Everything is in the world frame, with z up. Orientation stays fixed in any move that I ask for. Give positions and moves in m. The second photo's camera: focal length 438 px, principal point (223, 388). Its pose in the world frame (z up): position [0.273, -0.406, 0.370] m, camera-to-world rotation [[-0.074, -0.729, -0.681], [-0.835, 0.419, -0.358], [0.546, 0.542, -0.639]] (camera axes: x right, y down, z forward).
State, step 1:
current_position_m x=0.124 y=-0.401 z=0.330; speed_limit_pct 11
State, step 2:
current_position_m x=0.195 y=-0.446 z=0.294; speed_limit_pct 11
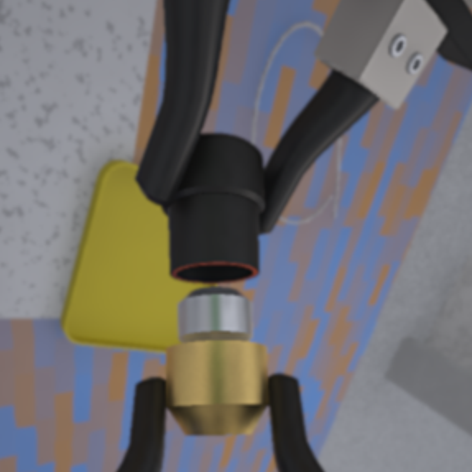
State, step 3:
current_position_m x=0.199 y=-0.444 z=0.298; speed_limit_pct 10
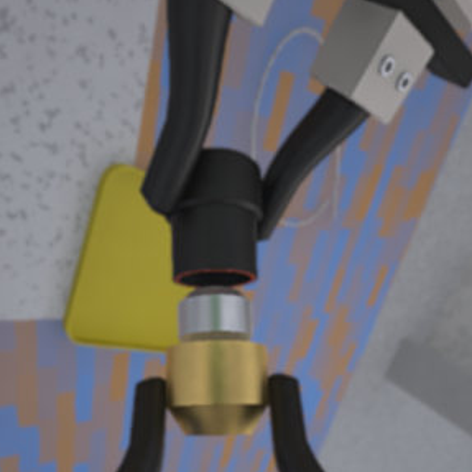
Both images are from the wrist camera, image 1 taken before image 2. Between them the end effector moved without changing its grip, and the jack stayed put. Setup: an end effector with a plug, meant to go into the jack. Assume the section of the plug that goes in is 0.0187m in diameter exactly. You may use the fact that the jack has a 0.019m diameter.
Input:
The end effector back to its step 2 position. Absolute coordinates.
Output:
x=0.195 y=-0.446 z=0.294
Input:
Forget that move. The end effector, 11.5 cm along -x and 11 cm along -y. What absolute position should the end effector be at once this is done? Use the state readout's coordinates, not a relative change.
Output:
x=0.084 y=-0.554 z=0.298
